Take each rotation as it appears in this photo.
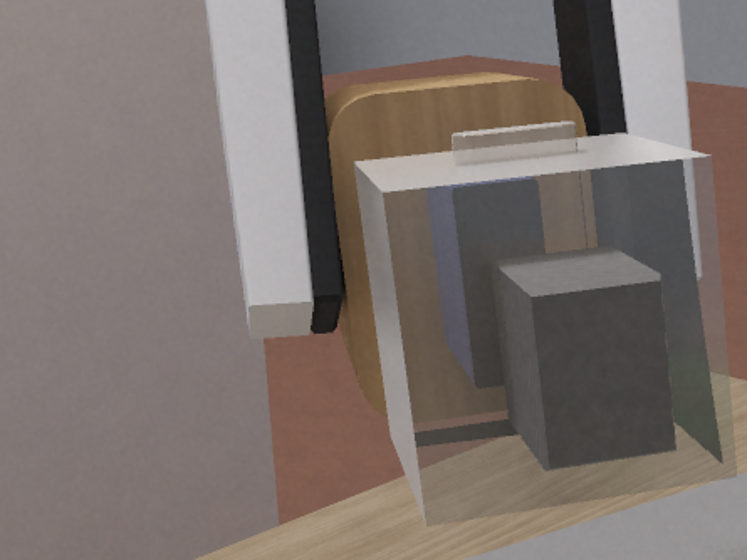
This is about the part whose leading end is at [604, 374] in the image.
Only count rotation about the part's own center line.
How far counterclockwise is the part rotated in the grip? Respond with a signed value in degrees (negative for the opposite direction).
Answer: 3.7
